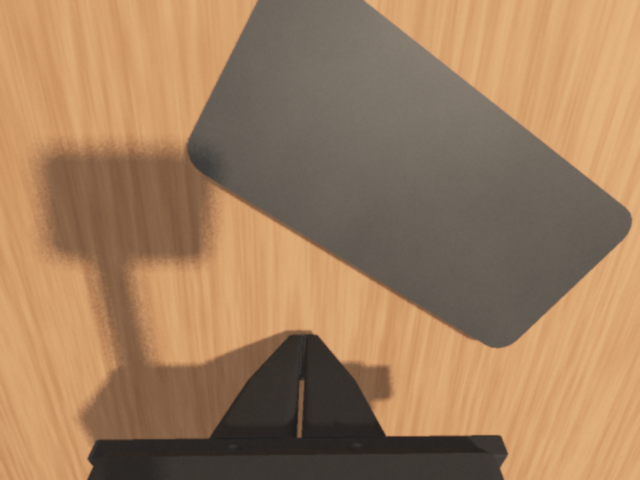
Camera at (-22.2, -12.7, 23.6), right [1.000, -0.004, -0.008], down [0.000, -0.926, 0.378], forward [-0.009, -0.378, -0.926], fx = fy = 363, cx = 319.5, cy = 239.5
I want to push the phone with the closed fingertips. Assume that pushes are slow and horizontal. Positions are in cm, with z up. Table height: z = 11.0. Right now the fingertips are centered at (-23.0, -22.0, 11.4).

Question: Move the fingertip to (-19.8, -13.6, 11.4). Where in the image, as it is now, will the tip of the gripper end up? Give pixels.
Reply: (396, 121)

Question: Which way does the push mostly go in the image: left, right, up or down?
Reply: up

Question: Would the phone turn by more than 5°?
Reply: Yes
